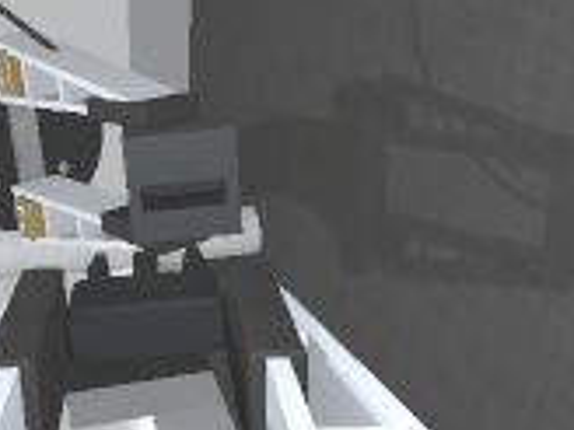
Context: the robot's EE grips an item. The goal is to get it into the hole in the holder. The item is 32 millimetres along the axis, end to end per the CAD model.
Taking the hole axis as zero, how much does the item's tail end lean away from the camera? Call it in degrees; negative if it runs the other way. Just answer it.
0
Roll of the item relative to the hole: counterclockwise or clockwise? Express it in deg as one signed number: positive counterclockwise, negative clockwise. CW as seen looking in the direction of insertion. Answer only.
0
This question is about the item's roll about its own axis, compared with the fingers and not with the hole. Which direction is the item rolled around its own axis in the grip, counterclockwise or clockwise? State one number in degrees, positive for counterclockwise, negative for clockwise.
+3
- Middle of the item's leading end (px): (147, 265)
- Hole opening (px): (184, 195)
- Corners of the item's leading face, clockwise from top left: (94, 253), (197, 243), (200, 276), (98, 285)
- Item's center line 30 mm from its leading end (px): (146, 327)
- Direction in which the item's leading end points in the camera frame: [0.04, -0.31, 0.95]
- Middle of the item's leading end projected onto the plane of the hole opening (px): (147, 195)
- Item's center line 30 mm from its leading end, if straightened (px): (147, 325)
